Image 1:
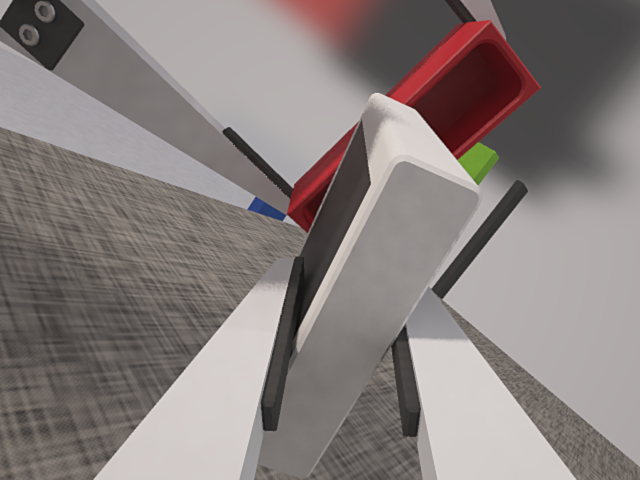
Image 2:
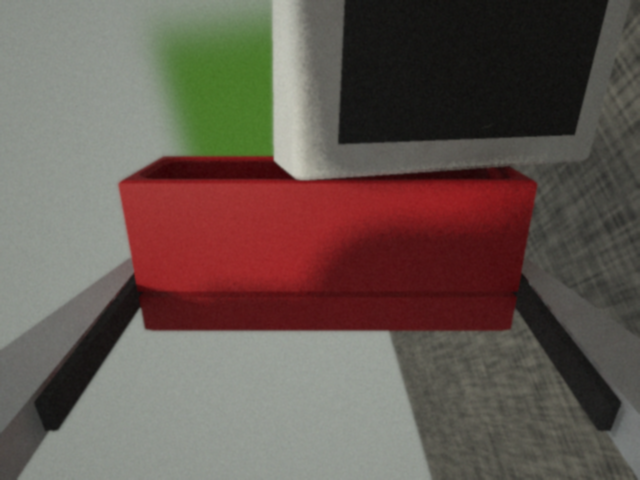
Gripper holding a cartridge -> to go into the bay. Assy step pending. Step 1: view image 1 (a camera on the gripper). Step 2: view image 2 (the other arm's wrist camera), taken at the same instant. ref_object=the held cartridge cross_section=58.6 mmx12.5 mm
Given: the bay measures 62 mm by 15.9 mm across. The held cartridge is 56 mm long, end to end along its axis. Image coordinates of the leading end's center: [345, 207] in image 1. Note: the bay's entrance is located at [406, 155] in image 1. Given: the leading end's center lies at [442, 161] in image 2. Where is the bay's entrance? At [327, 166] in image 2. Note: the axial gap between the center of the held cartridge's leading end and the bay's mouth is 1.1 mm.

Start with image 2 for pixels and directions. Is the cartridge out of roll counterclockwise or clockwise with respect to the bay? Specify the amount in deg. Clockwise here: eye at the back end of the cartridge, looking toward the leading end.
Counterclockwise, 22°
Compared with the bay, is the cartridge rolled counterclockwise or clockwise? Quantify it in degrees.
Counterclockwise, 22°
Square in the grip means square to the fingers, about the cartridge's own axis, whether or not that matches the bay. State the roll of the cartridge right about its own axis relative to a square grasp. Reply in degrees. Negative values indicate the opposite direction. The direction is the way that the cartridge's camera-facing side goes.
-23
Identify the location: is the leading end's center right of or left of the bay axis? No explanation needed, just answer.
Right
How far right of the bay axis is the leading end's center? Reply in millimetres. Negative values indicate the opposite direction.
+20
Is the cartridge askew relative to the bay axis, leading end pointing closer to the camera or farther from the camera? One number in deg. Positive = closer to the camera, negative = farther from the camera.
0
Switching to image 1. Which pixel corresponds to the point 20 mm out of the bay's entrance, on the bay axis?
[420, 178]
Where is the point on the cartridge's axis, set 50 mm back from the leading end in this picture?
[343, 323]
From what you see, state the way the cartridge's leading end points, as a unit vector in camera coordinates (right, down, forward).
[0.04, -0.43, 0.90]
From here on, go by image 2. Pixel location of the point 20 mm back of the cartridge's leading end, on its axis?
[459, 36]
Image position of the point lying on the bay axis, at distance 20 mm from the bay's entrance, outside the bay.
[327, 44]
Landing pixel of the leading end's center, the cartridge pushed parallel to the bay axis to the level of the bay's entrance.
[441, 167]
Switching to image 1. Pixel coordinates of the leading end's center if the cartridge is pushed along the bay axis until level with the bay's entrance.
[345, 206]
